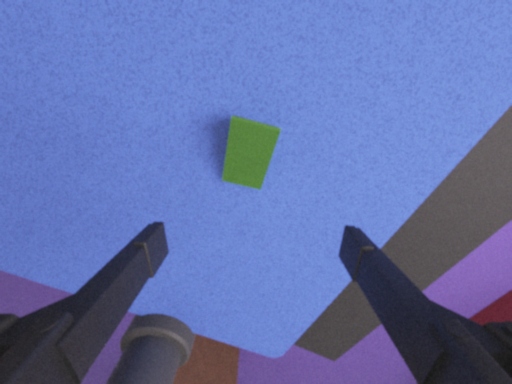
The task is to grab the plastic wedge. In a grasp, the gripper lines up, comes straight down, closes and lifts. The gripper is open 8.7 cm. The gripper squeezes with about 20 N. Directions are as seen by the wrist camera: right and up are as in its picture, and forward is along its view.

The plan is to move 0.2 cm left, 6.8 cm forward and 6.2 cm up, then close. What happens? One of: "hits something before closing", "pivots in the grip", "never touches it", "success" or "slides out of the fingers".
success
